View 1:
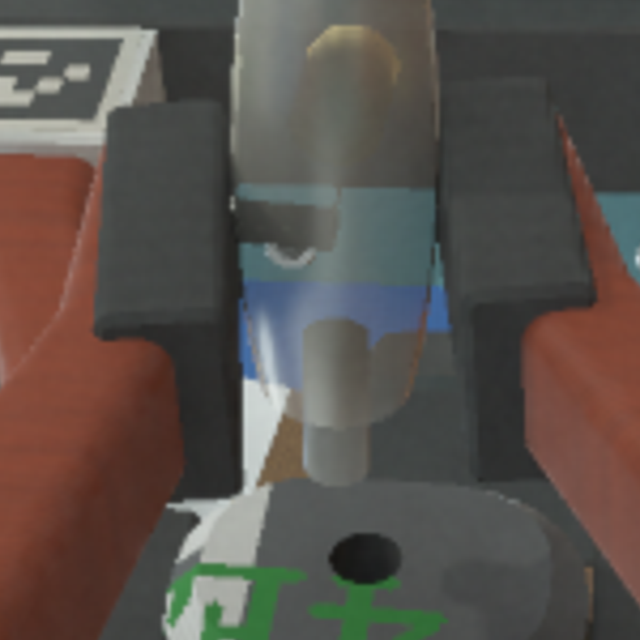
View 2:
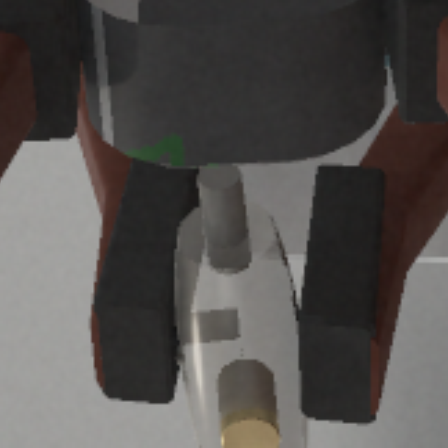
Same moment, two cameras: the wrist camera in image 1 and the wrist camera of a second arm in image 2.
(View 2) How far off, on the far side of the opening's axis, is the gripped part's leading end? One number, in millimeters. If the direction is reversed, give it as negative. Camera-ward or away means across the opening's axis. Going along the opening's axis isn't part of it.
+0.2

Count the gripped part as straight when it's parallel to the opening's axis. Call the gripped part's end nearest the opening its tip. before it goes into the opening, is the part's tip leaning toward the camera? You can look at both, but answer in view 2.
no

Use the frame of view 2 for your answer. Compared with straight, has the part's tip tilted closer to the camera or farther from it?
Farther from the camera.

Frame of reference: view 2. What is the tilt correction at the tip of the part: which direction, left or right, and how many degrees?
Right, 3°

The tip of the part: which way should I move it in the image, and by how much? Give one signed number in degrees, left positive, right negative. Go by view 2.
-3°
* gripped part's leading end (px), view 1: (336, 466)
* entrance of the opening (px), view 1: (365, 558)
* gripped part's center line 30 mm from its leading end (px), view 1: (334, 32)
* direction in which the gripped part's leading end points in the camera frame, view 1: [0.04, 0.90, 0.43]
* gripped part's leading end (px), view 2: (219, 174)
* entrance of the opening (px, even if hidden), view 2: (230, 108)
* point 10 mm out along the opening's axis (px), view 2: (235, 198)
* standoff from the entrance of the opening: 7.5 mm
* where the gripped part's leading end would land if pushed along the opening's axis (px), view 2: (215, 107)
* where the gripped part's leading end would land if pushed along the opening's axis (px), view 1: (344, 559)

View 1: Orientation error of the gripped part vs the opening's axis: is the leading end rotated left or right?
left
